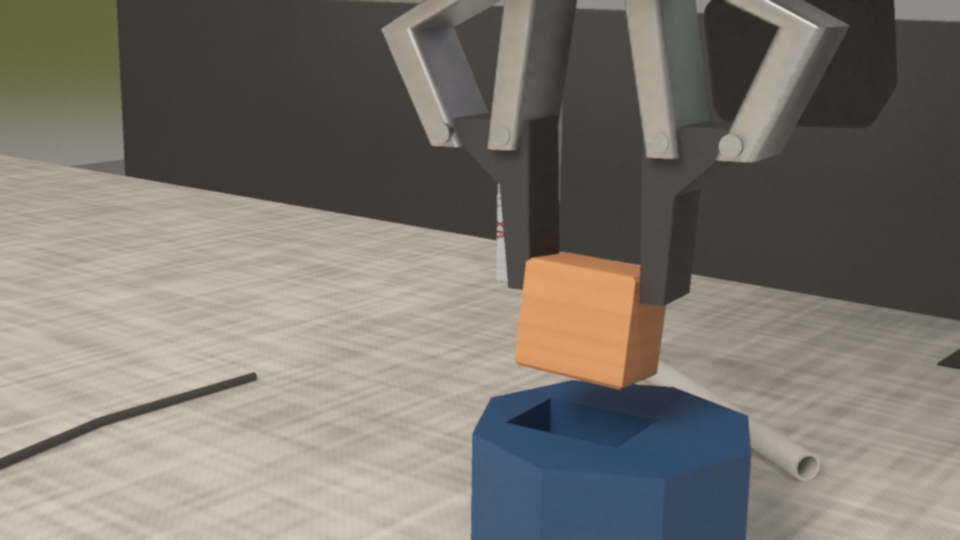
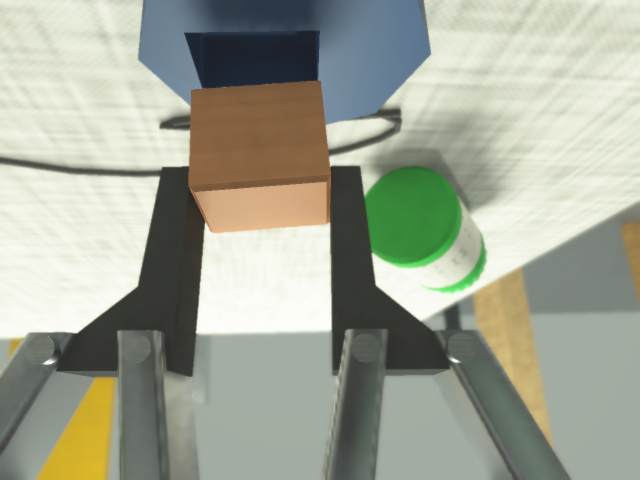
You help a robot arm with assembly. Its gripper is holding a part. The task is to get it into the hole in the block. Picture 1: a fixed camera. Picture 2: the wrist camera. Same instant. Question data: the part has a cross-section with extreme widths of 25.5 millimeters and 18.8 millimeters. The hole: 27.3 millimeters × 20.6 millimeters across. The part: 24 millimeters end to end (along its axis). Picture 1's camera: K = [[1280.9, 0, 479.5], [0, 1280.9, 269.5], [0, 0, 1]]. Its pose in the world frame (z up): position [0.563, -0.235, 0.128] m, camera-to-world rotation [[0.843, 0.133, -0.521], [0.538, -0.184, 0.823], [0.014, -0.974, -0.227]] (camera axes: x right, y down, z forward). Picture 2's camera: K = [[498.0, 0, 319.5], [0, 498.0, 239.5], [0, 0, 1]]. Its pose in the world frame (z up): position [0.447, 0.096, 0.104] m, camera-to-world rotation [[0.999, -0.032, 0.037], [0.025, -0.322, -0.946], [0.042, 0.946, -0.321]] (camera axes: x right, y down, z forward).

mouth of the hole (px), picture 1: (581, 421)
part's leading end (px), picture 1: (585, 371)
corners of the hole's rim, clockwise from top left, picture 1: (504, 422), (550, 397), (658, 420), (616, 448)
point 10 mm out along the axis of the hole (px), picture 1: (583, 378)
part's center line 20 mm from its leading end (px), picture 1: (597, 281)
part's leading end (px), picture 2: (261, 112)
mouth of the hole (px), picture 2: (257, 65)
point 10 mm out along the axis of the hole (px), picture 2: (257, 103)
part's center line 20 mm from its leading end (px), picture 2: (265, 193)
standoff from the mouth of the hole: 11.9 mm
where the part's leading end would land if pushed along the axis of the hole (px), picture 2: (261, 66)
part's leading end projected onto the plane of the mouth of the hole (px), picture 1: (584, 423)

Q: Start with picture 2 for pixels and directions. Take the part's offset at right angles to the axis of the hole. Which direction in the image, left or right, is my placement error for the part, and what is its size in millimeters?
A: Right, 0.9 mm

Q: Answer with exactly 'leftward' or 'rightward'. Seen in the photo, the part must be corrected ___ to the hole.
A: leftward

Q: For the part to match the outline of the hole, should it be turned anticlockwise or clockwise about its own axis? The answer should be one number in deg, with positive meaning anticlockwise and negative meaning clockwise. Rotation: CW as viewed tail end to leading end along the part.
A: -1

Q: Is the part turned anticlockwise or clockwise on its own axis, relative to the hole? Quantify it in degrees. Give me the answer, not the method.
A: anticlockwise, 1°

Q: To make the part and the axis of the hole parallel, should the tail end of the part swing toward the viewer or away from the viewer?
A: away

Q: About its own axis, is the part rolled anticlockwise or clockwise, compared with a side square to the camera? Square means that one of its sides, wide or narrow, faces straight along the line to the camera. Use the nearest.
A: anticlockwise

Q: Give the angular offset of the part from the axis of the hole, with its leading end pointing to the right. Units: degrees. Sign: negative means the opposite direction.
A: -2

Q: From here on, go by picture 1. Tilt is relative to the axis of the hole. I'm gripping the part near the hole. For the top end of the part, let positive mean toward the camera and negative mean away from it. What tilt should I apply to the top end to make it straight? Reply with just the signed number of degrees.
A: 5
